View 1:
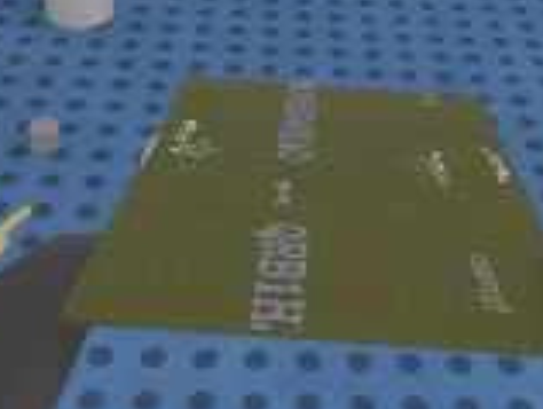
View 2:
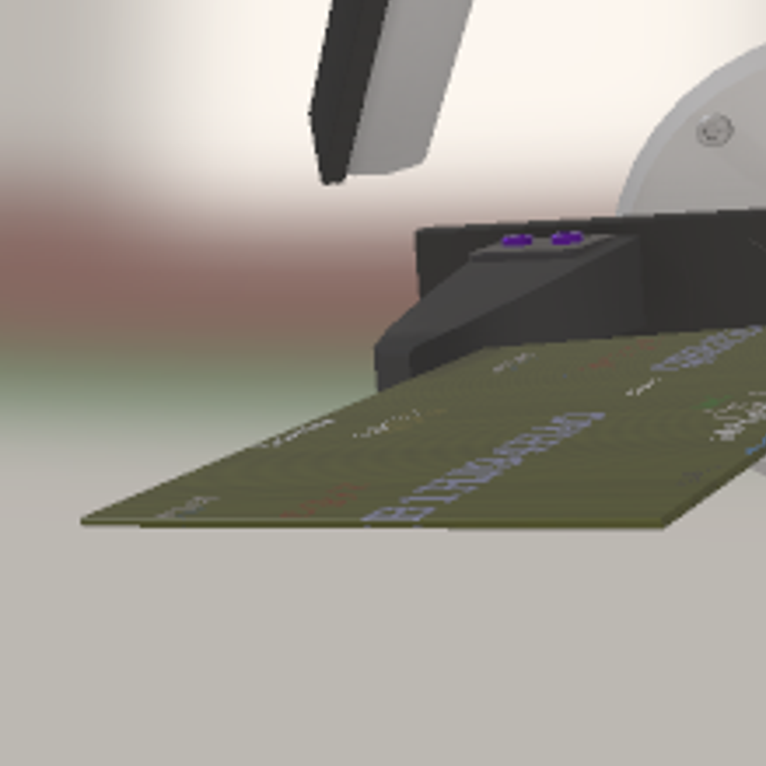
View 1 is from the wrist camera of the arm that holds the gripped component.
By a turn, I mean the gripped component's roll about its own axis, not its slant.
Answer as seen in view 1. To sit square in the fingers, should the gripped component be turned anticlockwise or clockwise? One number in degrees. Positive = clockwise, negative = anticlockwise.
-4
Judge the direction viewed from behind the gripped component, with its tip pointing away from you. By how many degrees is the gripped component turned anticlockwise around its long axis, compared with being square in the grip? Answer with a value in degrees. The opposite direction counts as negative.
-4
